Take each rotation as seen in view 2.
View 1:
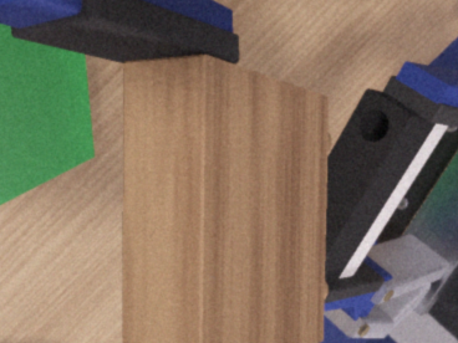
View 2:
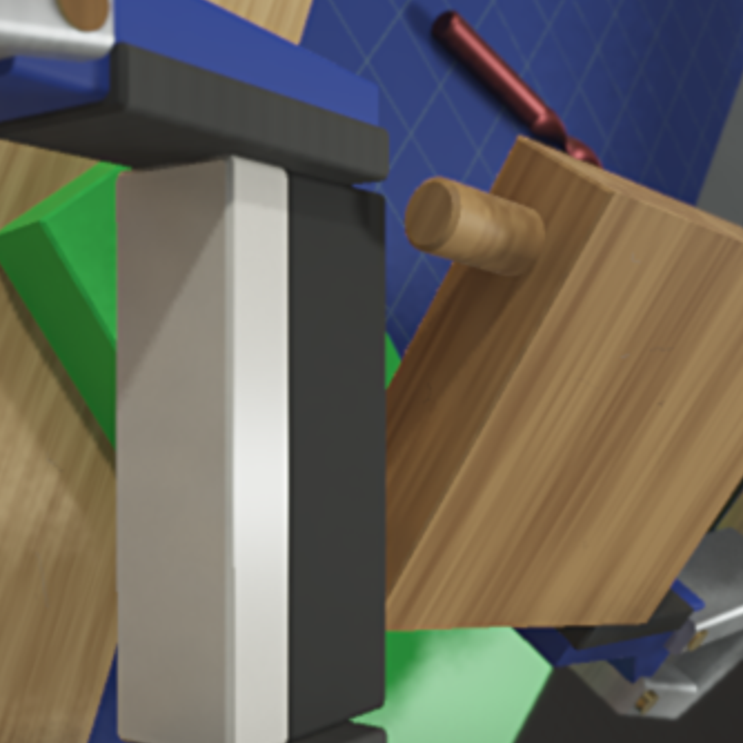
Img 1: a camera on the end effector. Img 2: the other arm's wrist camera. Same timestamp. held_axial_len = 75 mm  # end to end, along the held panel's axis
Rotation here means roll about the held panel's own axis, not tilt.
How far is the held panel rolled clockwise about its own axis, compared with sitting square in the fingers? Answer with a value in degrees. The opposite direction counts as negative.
-2
